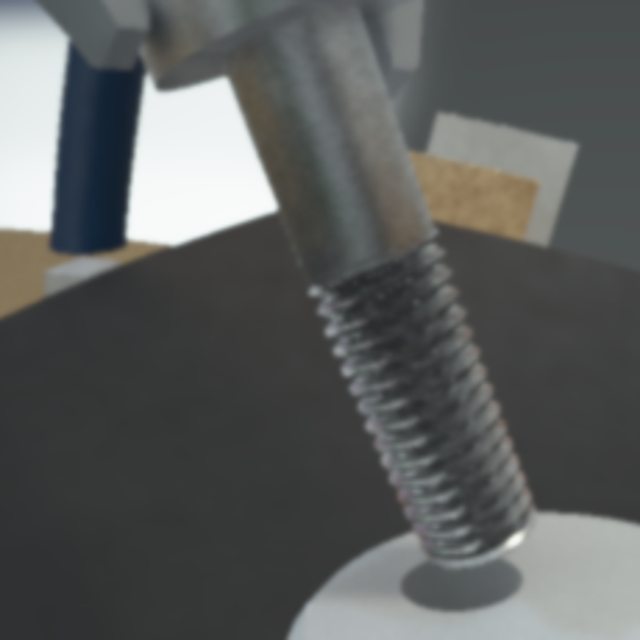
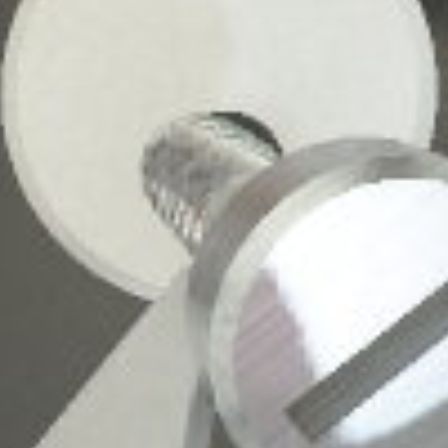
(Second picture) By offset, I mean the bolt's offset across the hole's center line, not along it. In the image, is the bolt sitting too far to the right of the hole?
No
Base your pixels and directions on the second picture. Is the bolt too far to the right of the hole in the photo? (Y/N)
N
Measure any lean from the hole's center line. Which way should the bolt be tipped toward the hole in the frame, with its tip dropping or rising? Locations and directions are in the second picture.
dropping
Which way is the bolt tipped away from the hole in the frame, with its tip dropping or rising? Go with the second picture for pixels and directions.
rising
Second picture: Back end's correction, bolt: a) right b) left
b
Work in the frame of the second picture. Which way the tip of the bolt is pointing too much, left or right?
It points too much to the left.
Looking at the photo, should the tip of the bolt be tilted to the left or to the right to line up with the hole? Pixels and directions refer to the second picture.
To the right.
